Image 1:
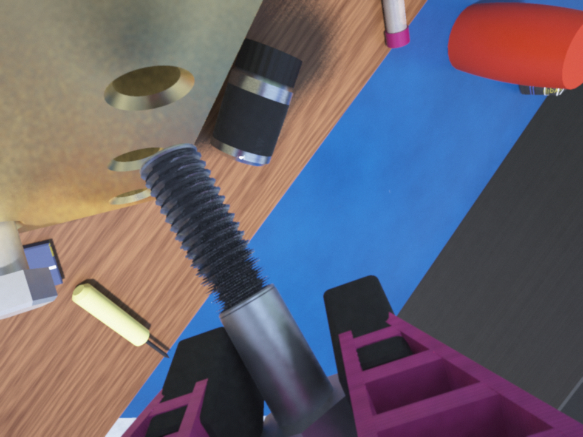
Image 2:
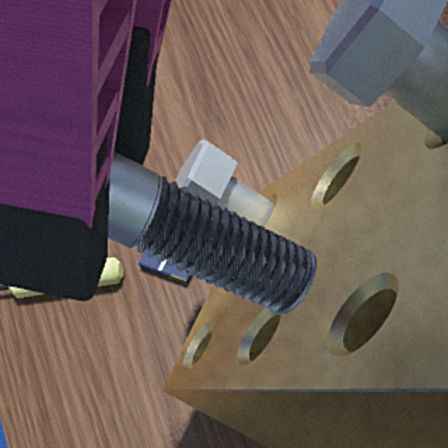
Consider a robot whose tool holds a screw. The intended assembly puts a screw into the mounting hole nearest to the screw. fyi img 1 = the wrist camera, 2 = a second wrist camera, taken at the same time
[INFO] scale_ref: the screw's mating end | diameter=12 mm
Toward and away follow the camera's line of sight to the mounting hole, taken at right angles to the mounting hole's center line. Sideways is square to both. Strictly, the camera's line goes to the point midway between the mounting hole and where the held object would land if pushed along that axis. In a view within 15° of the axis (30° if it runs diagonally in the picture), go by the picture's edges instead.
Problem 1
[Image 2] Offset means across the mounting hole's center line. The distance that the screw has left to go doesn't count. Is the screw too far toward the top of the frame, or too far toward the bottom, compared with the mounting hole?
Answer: Too far toward the bottom
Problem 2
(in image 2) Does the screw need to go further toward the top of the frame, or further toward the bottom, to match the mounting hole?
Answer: Further toward the top
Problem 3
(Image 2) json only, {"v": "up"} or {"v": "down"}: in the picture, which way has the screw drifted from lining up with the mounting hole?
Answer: {"v": "down"}
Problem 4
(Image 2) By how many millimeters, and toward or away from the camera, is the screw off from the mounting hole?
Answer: 3.9 mm away from the camera.
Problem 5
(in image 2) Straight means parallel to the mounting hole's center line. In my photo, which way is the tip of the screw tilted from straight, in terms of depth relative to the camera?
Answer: Away from the camera
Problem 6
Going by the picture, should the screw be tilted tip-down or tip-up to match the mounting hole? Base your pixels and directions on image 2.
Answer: tip-down
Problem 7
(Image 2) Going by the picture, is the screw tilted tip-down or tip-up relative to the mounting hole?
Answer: tip-up
